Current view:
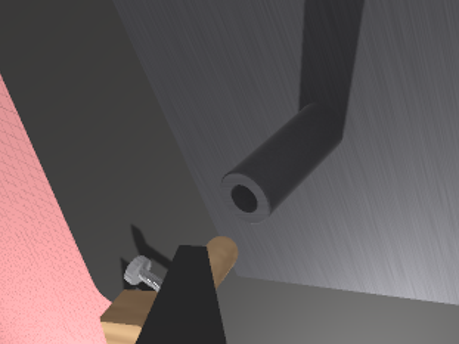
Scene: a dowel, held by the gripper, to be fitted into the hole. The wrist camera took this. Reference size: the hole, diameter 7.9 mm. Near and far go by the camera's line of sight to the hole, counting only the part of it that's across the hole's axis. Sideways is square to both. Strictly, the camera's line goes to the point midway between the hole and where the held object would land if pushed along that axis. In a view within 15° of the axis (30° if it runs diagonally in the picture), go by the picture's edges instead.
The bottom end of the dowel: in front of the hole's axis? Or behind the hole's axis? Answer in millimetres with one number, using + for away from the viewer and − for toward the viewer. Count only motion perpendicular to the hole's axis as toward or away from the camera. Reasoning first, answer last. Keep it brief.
Tip at [229, 242], hole at [244, 199]
Gap along the axis ≈ 12.8 mm
Pushed straight in, it lands at [259, 212]
Its miss has a component of 2.2 px toward the viewer
Scale that way ≈ 2.68 px/mm
Offset = 2.2 / 2.68 = 0.8 mm
So: -0.8
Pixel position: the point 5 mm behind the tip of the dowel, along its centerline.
[218, 256]
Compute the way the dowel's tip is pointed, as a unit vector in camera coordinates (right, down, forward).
[0.45, -0.69, 0.58]
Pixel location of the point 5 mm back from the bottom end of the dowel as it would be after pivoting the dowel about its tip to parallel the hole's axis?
[216, 255]
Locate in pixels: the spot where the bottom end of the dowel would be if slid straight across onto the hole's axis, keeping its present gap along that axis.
[212, 228]
